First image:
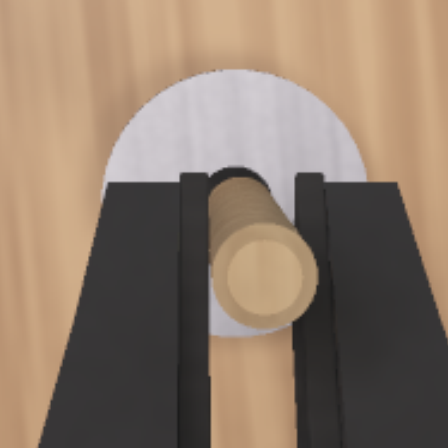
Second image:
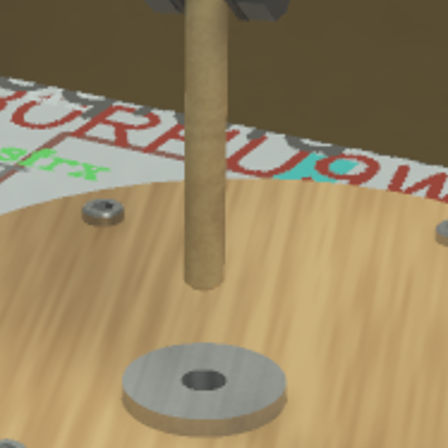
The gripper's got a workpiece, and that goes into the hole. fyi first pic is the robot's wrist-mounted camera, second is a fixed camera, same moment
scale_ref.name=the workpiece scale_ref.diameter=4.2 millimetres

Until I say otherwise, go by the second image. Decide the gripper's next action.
It's lined up and straight, so push it straight in.
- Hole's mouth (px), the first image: (235, 203)
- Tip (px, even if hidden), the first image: (240, 211)
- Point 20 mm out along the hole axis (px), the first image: (240, 218)
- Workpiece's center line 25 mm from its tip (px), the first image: (248, 234)
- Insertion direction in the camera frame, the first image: [0.00, -0.04, 1.00]
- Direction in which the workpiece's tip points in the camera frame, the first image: [0.00, -0.04, 1.00]
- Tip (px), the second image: (203, 284)
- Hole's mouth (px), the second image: (203, 380)
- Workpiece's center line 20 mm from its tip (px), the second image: (206, 103)
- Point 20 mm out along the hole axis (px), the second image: (206, 205)
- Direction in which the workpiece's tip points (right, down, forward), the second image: [0.04, 0.87, 0.49]
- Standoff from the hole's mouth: 0.0111 m
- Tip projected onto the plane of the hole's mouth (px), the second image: (202, 380)
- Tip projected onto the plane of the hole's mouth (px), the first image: (237, 203)
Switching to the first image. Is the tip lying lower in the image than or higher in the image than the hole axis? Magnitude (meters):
0.0000 m
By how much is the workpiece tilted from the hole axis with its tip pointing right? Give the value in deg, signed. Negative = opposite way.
0
